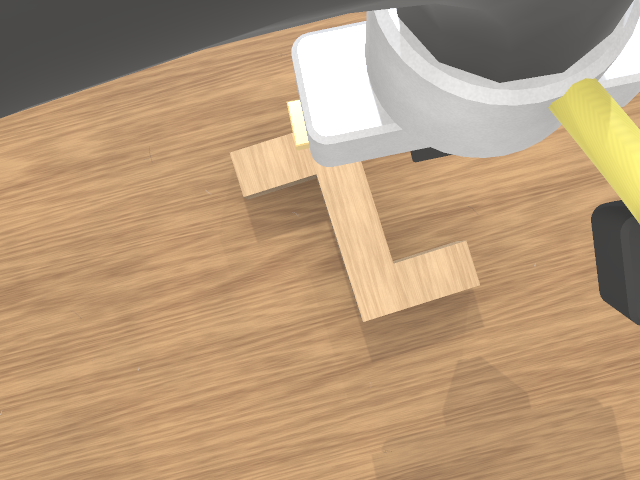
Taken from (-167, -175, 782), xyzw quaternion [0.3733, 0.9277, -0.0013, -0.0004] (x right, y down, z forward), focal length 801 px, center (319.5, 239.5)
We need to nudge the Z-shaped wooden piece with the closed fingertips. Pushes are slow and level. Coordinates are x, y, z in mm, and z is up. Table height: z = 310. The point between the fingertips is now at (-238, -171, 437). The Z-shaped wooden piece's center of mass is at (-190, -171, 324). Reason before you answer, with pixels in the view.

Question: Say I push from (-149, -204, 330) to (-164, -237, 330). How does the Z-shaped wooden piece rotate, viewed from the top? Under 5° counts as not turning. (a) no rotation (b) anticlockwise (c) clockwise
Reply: Center of mass: (353, 219)
Path: (262, 226) to (240, 165)
Looking along the push, its line passes 51 mm left of the center of mass.
Pushing on the left turns it clockwise.
Answer: c
